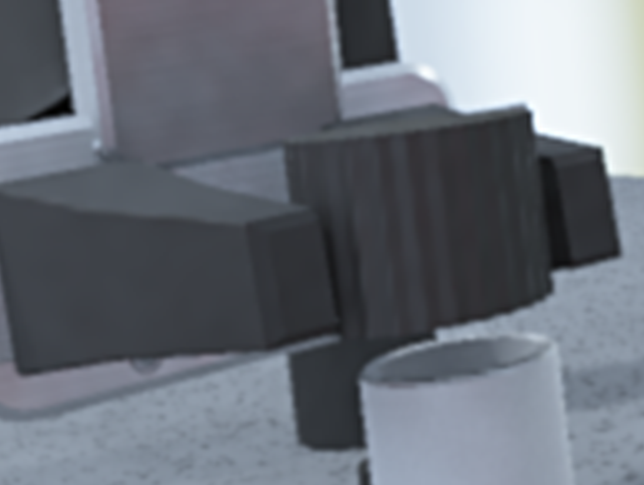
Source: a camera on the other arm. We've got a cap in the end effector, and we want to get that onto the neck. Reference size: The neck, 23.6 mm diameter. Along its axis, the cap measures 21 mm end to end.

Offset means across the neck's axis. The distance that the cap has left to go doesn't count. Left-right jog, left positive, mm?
-2.5 mm

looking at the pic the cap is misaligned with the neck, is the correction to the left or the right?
to the right

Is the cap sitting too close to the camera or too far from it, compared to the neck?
Too close

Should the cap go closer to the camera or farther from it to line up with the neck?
Farther
